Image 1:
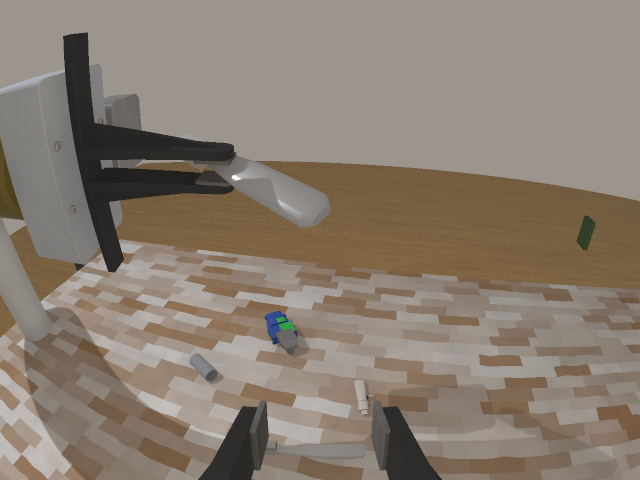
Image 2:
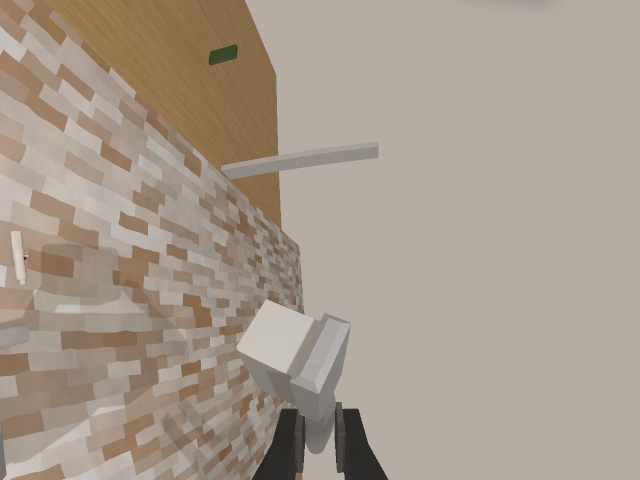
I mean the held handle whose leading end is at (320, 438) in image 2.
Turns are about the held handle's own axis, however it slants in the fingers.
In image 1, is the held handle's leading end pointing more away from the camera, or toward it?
toward
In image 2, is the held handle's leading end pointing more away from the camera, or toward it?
away
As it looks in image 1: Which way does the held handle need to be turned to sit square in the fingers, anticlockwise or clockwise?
clockwise
